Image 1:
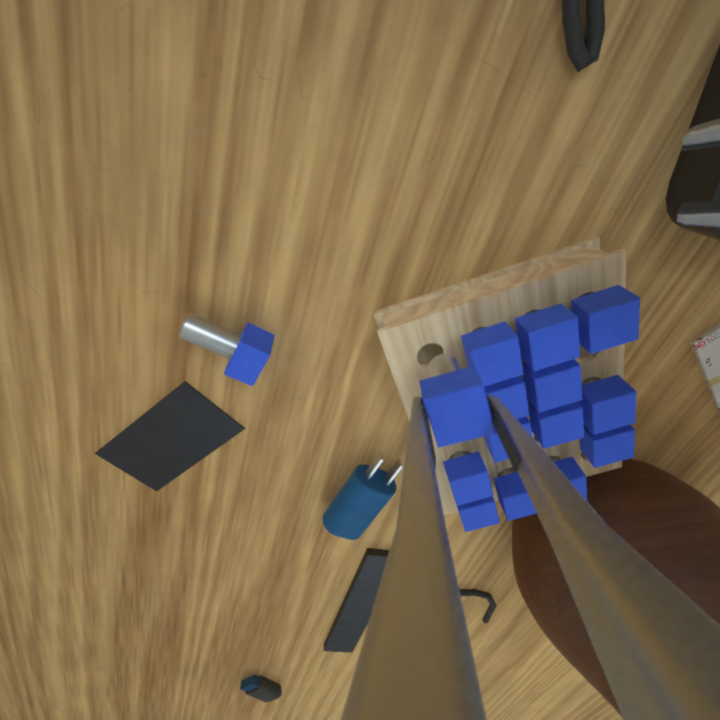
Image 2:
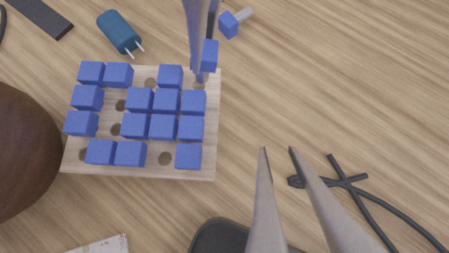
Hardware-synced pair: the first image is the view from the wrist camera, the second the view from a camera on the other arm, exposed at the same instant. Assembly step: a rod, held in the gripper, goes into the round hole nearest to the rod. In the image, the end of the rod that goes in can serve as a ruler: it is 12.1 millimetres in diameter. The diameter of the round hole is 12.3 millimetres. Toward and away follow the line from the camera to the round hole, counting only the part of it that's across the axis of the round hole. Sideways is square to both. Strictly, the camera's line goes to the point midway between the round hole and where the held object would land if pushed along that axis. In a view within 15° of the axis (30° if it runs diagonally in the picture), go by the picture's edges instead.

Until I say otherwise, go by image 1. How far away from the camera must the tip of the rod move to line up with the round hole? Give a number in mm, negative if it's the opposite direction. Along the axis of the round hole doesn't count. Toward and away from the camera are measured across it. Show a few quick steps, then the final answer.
Image 1: tip at (443, 366), round hole at (431, 355)
Image 2: tip at (201, 78), round hole at (198, 85)
Let g be the gap along the axis, d the offset away from image 1's camera, and s the offset to the right in image 1
s ≈ 2.8 mm
In image 1 it looks 5.9 mm out along the axis: 0.55 g + 0.83 d - 0.01 s = 5.9
In image 2 it looks 4.4 mm across the axis (right is positive): -0.98 d - 0.21 s = 4.4
Solving: g = 18.5 mm, d = -5.1 mm
So: +5.1
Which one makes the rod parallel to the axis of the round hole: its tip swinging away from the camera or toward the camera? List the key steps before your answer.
If it were straight, the rod would be seen about 36° from end-on
It's seen about 26° from end-on
Its tail end leans 36 - 26 = 10° toward the camera, so its tip points away from the camera
So: toward
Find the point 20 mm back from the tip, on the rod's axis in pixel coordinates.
(450, 390)
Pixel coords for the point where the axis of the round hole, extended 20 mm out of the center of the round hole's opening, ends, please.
(441, 381)
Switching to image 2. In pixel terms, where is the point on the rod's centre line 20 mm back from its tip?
(203, 64)
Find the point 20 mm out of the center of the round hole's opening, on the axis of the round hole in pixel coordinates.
(195, 74)
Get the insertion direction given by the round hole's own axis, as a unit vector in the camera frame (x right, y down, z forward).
[0.01, 0.28, 0.96]
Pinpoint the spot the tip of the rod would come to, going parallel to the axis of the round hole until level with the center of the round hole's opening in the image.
(203, 87)
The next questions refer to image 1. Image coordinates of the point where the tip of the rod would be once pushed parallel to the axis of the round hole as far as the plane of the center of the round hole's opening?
(433, 344)
